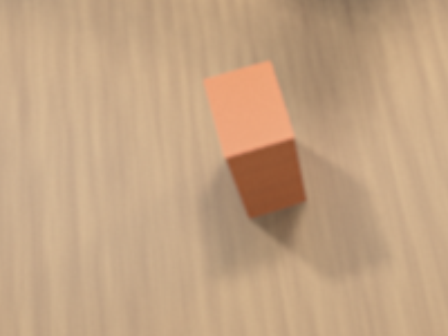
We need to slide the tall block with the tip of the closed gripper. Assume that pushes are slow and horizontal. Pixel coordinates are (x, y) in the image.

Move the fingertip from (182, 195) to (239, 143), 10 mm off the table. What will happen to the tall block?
It slides, and turns clockwise by about 25° (seen from above).
